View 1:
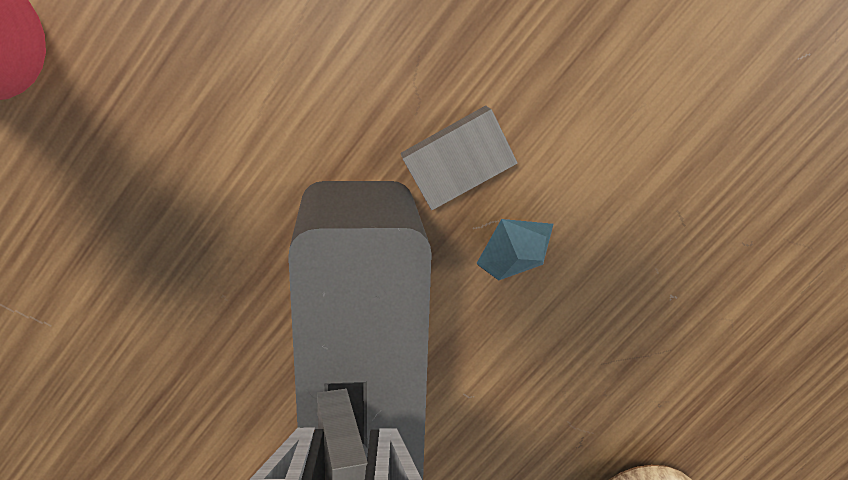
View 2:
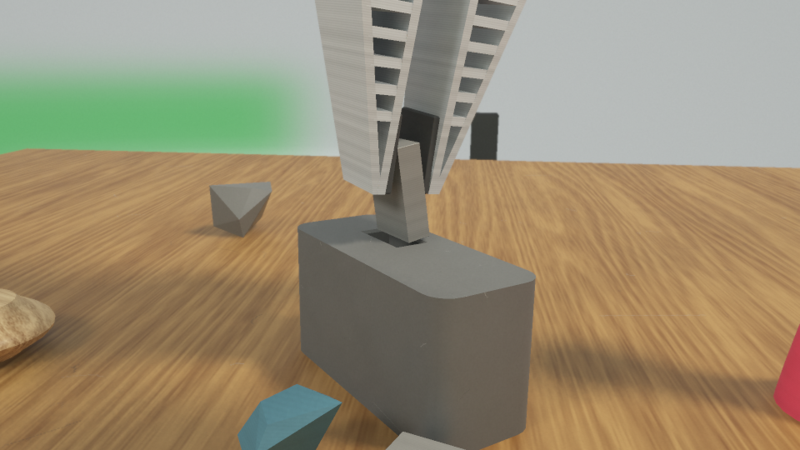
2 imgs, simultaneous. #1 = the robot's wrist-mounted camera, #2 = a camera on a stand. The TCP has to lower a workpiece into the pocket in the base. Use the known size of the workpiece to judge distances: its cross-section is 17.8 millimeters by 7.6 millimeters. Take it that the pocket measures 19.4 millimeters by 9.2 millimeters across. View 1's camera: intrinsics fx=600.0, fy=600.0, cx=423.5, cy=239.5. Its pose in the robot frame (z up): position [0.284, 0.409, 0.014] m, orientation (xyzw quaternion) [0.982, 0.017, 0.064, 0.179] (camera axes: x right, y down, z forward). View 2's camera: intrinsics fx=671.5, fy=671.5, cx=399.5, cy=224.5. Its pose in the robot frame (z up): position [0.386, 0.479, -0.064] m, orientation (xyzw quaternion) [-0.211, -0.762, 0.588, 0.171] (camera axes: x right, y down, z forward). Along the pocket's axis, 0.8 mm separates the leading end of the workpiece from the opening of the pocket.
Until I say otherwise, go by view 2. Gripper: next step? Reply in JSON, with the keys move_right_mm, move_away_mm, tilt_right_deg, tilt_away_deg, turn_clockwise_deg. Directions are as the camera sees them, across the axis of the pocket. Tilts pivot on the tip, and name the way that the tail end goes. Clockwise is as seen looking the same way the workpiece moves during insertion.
{"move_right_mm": -3.0, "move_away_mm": -1.9, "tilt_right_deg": 7, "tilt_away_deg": 5, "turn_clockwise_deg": 0}
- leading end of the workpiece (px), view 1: [332, 419]
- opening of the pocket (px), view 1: [346, 416]
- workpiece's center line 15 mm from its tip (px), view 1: [341, 457]
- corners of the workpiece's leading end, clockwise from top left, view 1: [316, 392], [346, 388], [347, 445], [319, 449]
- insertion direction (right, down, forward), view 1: [-0.12, -0.35, 0.93]
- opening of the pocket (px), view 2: [393, 236]
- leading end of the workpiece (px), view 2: [403, 232]
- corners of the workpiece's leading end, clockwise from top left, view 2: [377, 229], [397, 222], [429, 235], [408, 243]
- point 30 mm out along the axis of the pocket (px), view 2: [394, 137]
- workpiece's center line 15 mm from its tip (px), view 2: [397, 186]
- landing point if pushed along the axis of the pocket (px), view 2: [402, 235]
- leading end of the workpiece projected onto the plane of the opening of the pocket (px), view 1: [332, 417]
